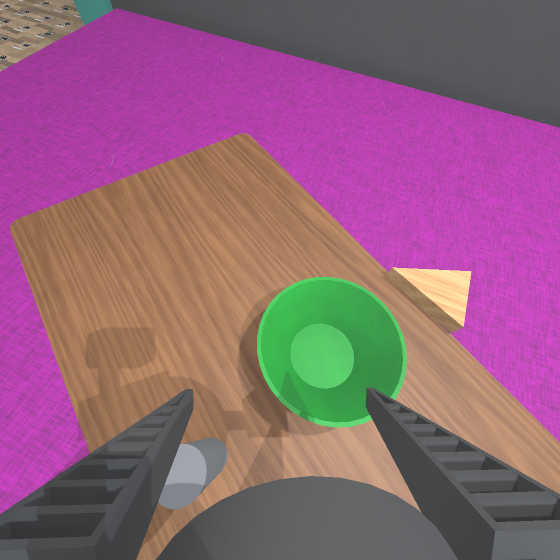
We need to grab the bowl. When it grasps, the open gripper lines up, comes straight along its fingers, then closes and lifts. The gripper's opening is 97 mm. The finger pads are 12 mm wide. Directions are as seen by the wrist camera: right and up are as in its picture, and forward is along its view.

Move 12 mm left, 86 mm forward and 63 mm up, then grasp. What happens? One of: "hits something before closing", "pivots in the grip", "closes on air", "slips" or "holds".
closes on air

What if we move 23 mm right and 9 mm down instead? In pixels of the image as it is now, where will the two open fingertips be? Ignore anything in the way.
(235, 414) and (407, 412)

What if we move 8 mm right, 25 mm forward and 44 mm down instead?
(218, 450) and (366, 448)

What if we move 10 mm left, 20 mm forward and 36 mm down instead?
(187, 442) and (340, 439)

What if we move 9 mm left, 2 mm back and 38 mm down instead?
(174, 471) and (350, 467)

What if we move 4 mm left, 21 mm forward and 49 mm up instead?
(198, 306) and (350, 307)

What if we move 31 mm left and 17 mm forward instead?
(151, 386) and (308, 385)

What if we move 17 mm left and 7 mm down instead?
(162, 412) and (336, 410)

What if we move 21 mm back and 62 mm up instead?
(178, 287) and (378, 289)
